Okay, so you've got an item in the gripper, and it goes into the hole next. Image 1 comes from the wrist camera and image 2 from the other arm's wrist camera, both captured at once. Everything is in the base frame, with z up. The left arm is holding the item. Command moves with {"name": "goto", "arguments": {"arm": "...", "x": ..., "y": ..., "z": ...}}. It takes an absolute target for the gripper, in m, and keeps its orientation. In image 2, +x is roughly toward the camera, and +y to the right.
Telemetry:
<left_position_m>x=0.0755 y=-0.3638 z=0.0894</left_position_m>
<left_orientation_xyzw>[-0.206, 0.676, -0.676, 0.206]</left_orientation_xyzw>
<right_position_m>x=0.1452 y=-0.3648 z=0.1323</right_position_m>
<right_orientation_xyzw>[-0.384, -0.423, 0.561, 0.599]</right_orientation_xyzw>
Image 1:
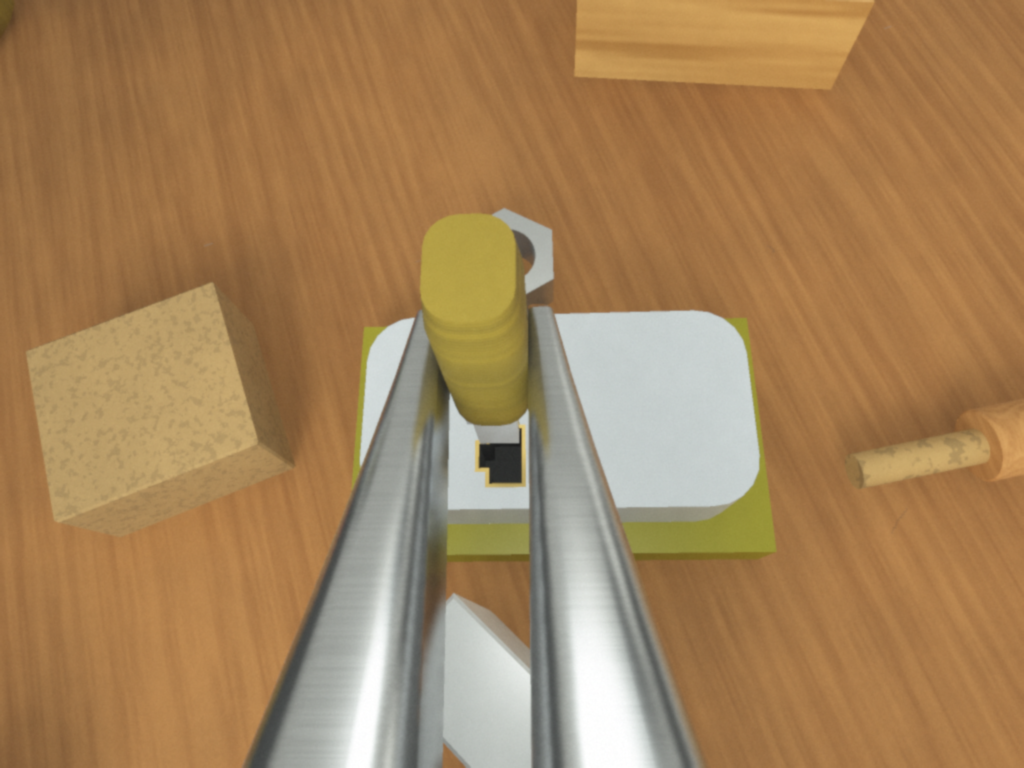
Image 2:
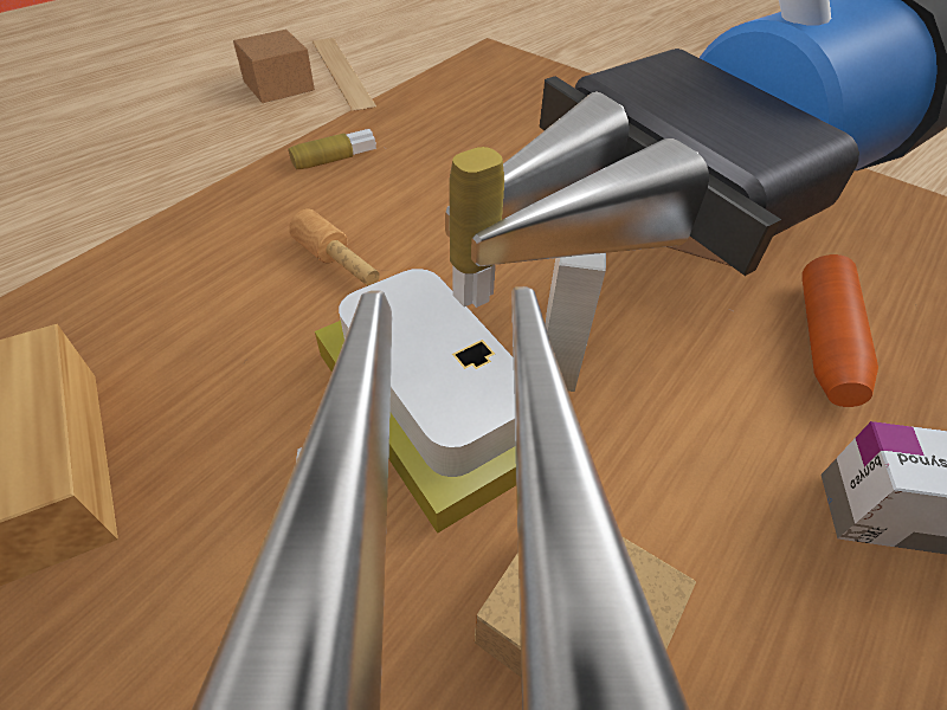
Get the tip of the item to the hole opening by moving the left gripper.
{"name": "goto", "arguments": {"arm": "left", "x": 0.0759, "y": -0.3629, "z": 0.0603}}
